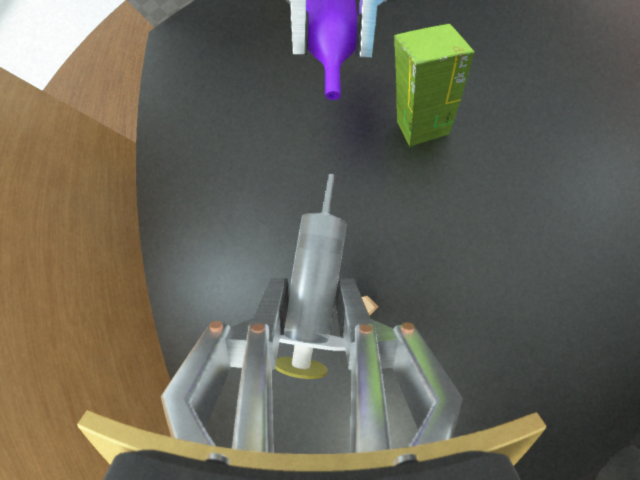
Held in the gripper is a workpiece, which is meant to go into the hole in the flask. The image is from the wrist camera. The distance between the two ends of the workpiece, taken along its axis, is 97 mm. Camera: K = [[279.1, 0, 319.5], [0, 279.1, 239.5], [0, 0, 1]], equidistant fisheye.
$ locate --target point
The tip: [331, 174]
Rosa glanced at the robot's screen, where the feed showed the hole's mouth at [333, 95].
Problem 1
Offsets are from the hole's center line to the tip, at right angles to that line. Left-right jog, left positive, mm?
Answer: -1.3 mm
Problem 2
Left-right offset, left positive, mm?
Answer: 1.3 mm
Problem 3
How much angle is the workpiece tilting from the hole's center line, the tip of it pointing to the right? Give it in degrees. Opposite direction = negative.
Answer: 8.9
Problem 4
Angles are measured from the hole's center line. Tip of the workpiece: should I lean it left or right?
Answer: Left.
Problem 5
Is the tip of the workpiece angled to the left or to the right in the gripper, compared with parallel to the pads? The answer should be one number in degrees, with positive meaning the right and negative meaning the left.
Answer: 8.8
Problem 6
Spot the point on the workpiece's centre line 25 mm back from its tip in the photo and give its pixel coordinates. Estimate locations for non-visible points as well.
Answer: [323, 223]
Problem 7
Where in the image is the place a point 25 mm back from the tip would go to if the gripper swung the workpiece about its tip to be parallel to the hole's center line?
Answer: [332, 223]
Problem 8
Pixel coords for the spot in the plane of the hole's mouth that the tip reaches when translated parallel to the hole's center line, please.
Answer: [330, 95]
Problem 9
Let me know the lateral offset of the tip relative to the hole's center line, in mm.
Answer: 1.3
